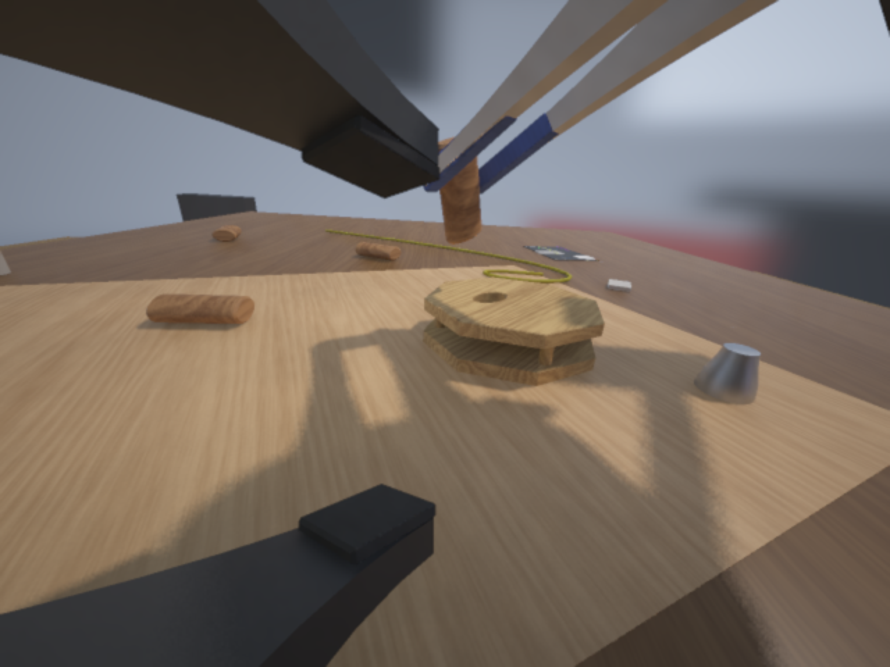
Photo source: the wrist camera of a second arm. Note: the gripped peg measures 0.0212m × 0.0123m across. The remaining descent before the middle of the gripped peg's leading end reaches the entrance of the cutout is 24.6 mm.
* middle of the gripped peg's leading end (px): (464, 236)
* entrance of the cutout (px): (490, 296)
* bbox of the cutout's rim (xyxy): [472, 291, 506, 302]
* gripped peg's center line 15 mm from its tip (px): (461, 201)
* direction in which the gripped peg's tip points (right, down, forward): [0.12, 0.77, 0.62]
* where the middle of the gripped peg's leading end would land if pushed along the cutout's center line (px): (460, 289)
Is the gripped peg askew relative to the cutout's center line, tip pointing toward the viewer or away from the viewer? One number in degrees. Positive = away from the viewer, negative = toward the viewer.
+15
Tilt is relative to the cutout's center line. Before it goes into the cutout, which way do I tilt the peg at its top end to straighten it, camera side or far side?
Far side
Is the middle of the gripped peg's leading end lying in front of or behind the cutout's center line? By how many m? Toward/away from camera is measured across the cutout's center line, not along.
0.0087 m behind
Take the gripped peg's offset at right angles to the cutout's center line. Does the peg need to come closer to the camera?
Yes.
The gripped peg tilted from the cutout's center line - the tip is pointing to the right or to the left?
right
